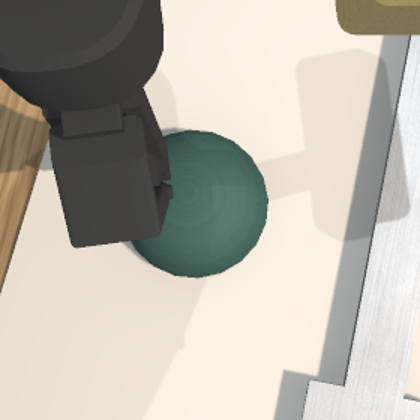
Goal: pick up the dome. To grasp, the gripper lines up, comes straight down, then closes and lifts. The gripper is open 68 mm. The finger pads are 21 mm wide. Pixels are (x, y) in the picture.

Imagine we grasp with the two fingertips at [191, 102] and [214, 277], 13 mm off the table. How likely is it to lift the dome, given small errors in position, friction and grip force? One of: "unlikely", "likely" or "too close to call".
too close to call
